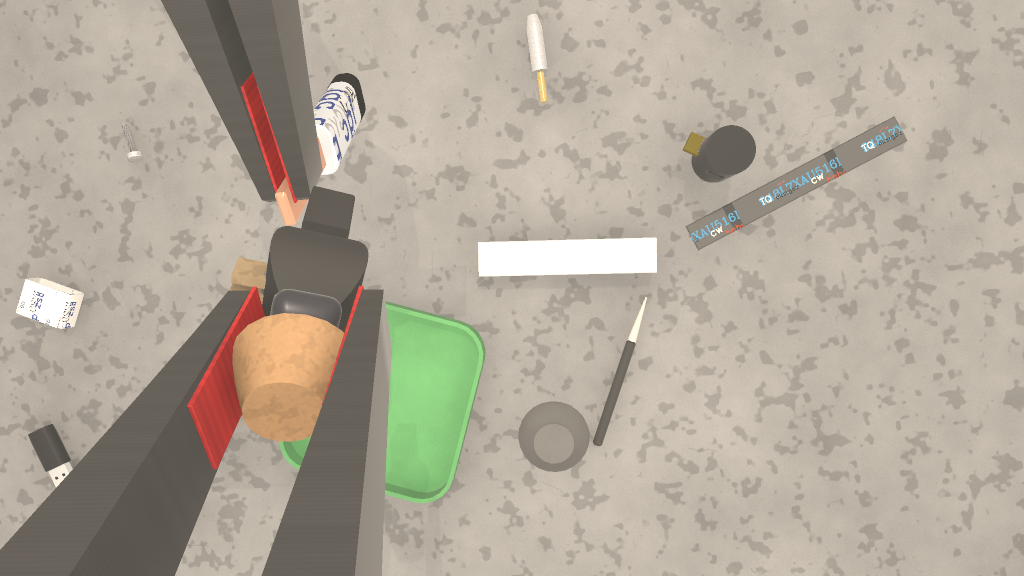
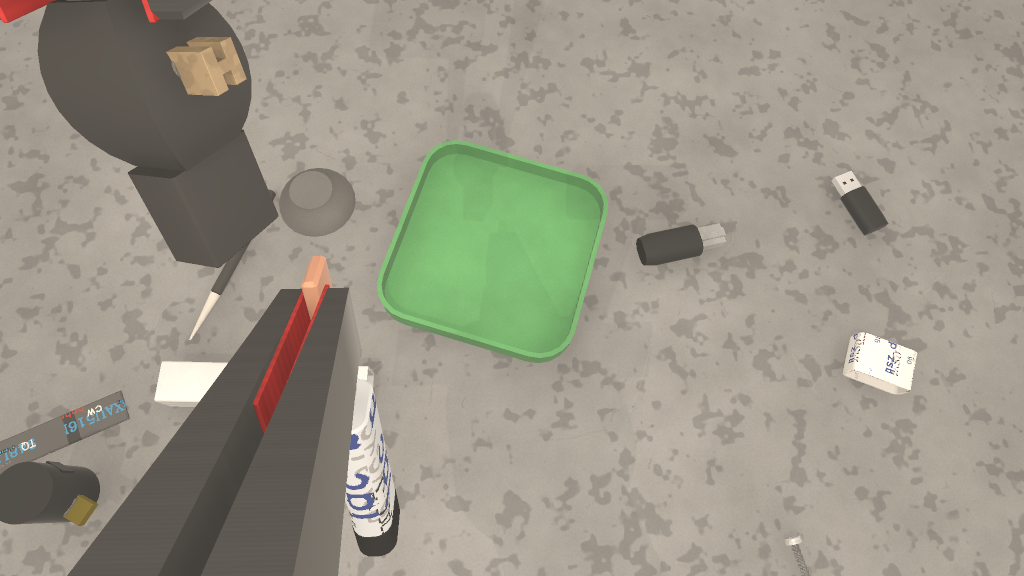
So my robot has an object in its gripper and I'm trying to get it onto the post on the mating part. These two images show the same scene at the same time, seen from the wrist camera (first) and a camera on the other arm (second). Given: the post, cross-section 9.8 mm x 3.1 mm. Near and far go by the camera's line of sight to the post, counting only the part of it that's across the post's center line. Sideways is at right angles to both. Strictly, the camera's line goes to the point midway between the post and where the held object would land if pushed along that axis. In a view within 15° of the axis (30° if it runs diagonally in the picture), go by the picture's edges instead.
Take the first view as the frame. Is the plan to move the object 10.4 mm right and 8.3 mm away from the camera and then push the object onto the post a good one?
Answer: Not yet. That move goes the wrong way. Swing the object's back end 5 degrees left and 4 degrees away from the camera, pivoting on its leading end. Twist it 25 degrees counterclockwise, as seen from its back end. Shift the object 10.4 mm left and 8.3 mm away from the camera. Then slide it straight on.

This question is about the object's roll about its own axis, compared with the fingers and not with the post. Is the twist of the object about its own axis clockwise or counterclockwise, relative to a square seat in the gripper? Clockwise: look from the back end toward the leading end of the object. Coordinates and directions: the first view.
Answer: clockwise
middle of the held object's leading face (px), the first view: (328, 219)
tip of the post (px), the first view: (284, 210)
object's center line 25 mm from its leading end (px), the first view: (315, 275)
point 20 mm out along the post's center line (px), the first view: (261, 251)
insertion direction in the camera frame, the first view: [-0.02, -0.58, 0.81]
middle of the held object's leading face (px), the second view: (229, 238)
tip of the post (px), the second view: (313, 268)
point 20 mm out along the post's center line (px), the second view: (288, 173)
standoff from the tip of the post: 7.7 mm
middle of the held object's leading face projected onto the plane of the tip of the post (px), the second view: (241, 272)
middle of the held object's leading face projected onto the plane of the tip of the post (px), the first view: (334, 205)
